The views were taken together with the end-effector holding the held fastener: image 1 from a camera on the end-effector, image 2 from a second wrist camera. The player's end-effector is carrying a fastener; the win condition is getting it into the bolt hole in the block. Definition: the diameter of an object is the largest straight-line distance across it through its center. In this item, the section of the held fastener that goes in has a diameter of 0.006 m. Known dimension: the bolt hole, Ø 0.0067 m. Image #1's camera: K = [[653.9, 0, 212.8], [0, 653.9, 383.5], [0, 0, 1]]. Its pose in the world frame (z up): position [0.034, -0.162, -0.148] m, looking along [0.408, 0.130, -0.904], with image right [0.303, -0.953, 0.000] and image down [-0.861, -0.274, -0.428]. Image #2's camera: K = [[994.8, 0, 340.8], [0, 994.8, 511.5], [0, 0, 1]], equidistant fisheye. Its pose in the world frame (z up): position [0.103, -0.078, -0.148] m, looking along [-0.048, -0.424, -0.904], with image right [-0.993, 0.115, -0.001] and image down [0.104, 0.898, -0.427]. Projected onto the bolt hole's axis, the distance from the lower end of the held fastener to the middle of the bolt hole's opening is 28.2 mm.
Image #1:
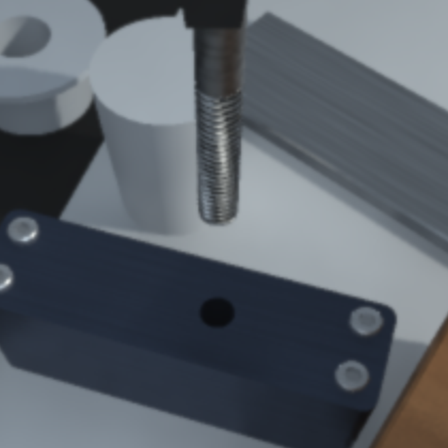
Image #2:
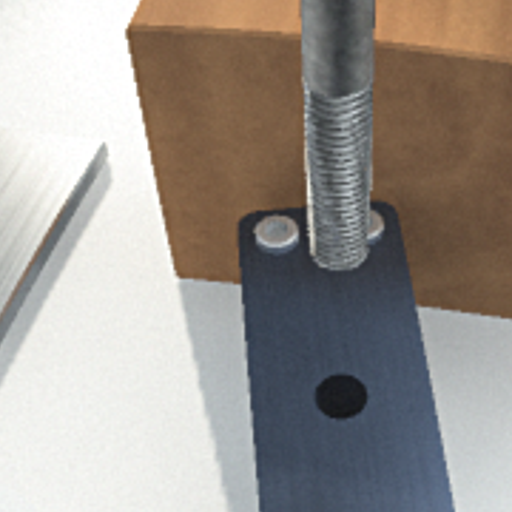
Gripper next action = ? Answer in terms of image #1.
It's lined up and straight, so slide it straight in.
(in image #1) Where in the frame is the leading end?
(218, 211)
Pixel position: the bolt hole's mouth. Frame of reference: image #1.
(217, 312)
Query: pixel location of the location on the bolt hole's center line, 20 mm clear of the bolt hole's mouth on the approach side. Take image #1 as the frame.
(217, 246)
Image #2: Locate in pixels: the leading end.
(339, 249)
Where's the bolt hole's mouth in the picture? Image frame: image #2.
(341, 396)
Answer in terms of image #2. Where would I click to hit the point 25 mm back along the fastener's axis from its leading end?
(338, 55)
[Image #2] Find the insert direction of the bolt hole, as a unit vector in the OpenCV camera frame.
[0.00, 0.43, 0.90]
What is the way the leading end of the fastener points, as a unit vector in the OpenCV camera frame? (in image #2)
[0.00, 0.43, 0.90]
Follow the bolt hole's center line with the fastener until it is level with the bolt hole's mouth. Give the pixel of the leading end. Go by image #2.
(339, 397)
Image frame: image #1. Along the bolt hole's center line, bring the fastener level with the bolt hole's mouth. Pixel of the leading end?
(217, 311)
